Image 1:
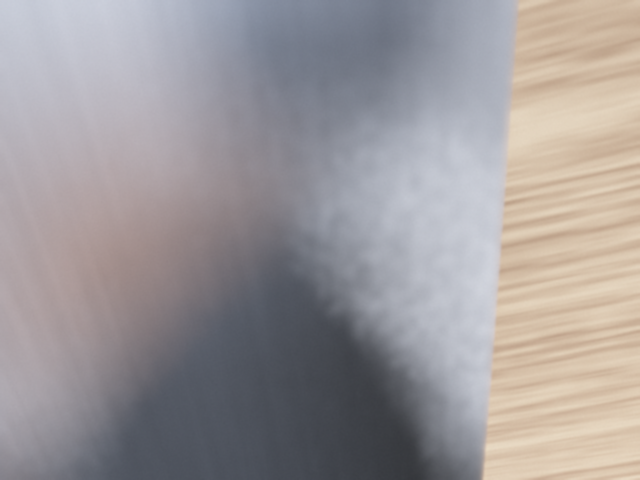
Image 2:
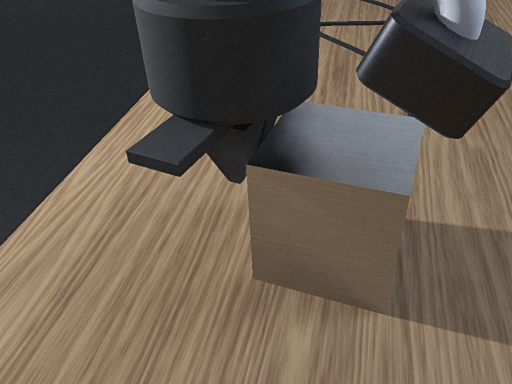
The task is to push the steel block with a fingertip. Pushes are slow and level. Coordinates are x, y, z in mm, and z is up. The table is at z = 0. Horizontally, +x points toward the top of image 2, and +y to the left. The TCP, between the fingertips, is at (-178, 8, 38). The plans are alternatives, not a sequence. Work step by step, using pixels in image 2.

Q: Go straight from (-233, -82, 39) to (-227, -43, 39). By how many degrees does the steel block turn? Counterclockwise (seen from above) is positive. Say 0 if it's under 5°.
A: Center of mass: (336, 201)
Path: (458, 248) to (357, 240)
Looking along the push, its line passes 31 mm left of the center of mass.
Pushing on the left turns it clockwise.
Answer: -24

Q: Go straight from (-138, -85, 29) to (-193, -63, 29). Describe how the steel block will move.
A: Center of mass: (336, 201)
Path: (400, 145) to (384, 205)
Looking along the push, its line passes 22 mm left of the center of mass.
Pushing on the left turns it clockwise.
Answer: It slides, and turns clockwise by about 20° (seen from above).

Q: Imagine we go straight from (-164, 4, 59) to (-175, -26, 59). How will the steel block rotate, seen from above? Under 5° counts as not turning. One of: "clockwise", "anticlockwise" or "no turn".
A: Center of mass: (336, 201)
Path: (246, 127) to (307, 137)
Looking along the push, its line passes 14 mm left of the center of mass.
Pushing on the left turns it clockwise.
Answer: clockwise
